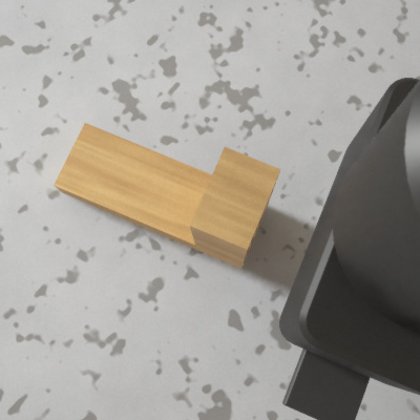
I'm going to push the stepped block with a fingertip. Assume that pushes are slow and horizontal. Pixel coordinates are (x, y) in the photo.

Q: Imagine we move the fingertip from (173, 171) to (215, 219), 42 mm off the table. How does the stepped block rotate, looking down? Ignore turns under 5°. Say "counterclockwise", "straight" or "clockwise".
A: straight
